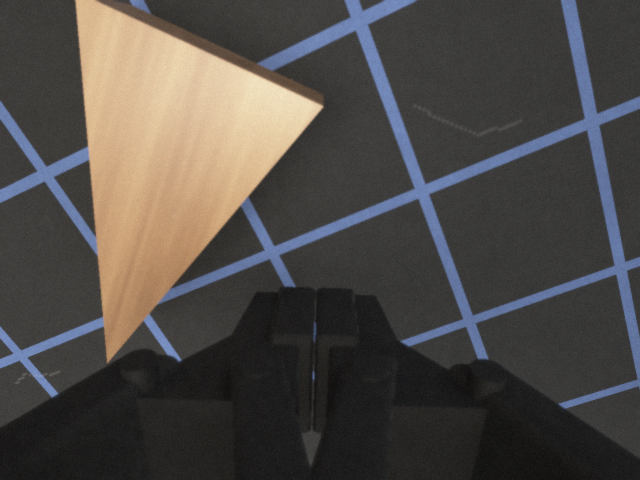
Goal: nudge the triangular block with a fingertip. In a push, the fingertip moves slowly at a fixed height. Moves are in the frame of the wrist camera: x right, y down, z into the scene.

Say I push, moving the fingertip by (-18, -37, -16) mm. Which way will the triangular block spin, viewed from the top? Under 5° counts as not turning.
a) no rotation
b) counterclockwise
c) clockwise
b

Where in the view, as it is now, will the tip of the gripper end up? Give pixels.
(196, 112)

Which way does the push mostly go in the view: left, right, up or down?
up
